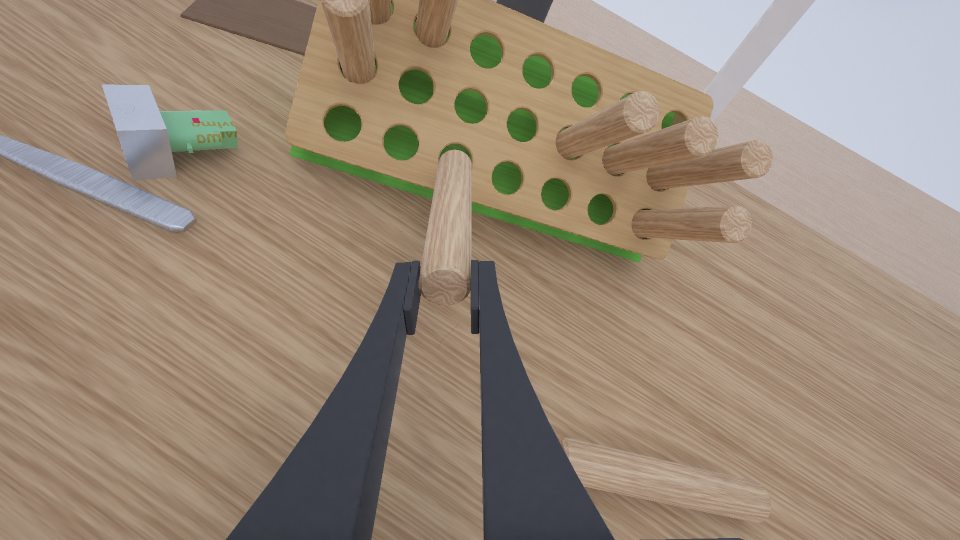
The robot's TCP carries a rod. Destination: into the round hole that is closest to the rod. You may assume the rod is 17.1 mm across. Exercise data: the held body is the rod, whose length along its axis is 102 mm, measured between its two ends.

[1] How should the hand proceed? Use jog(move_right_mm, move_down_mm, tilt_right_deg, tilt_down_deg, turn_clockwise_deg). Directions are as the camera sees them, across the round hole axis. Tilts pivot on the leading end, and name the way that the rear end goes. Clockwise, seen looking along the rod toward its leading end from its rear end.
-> jog(2.9, -4.2, 10, -30, 0)

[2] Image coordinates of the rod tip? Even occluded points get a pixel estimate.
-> (455, 164)

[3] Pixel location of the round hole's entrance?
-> (456, 160)

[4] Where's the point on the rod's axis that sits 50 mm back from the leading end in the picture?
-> (451, 210)

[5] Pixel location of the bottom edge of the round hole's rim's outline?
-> (456, 178)

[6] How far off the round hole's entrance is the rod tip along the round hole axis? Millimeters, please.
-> Unclear from nearly end-on: about 11 to 36 mm. A look from the side would settle it.

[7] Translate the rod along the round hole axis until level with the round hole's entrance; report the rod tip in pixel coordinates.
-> (451, 168)
